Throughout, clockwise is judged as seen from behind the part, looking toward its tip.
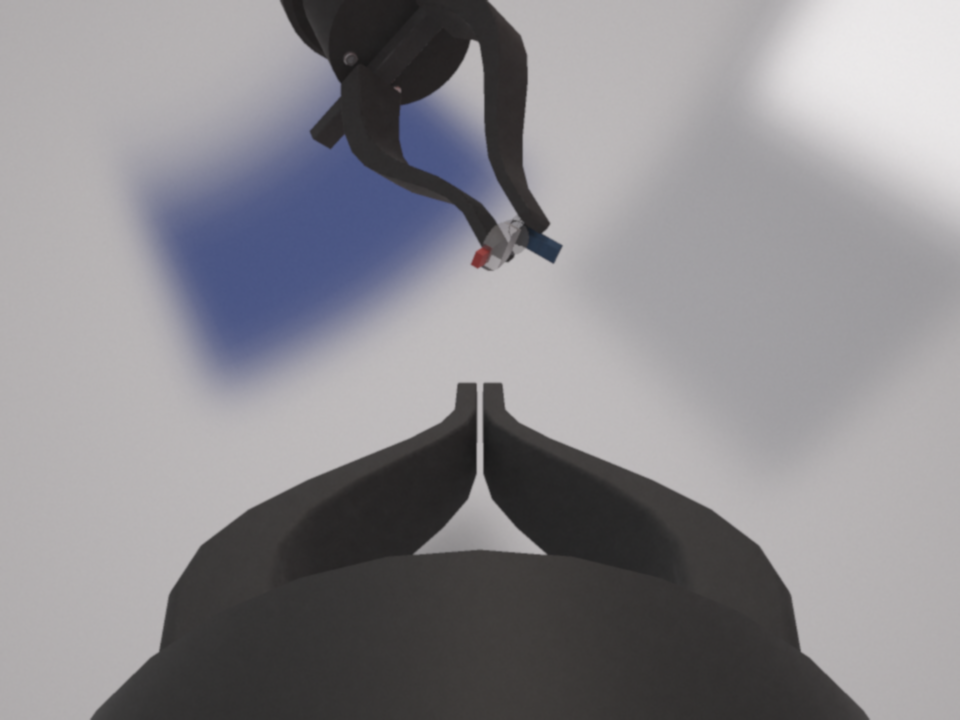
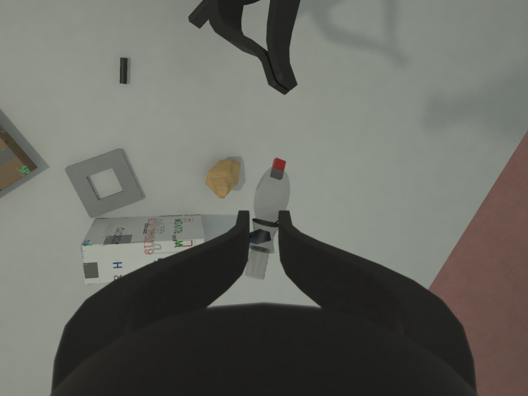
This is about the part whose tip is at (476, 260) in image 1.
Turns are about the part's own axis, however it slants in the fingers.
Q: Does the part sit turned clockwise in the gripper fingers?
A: Yes
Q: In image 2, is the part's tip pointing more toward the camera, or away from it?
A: Away
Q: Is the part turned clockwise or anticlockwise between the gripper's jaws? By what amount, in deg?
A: Clockwise, 23°
